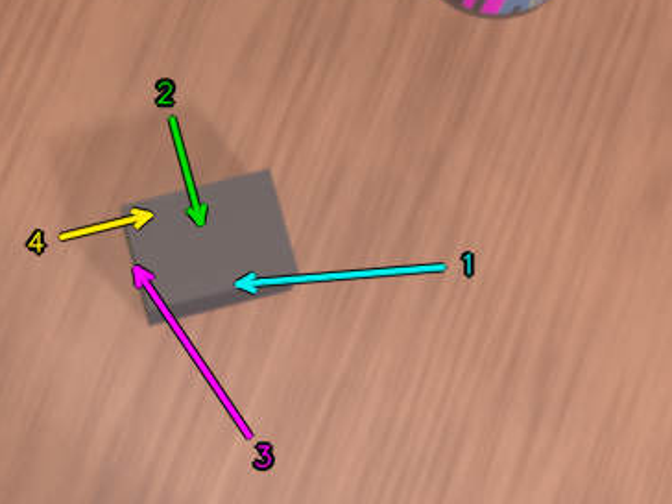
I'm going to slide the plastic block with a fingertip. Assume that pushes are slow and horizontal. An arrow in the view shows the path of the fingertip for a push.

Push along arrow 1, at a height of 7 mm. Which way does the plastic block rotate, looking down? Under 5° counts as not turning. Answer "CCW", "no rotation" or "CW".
CW
